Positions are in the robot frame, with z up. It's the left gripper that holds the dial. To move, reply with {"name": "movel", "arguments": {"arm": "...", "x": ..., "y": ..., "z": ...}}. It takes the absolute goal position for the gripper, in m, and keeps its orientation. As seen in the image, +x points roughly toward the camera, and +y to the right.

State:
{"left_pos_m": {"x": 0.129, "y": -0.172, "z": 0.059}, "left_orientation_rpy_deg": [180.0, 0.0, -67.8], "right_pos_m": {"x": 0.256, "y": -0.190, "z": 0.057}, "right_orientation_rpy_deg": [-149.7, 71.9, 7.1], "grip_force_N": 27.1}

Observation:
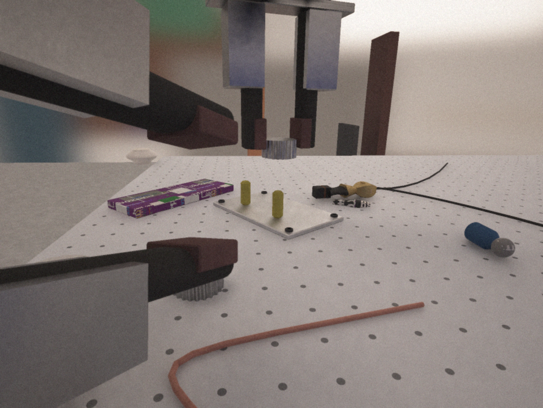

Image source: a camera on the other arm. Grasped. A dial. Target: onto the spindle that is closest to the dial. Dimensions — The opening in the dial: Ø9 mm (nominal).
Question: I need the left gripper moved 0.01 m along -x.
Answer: {"name": "movel", "arguments": {"arm": "left", "x": 0.119, "y": -0.172, "z": 0.059}}
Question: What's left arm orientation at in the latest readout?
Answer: [180.0, 0.0, -67.8]
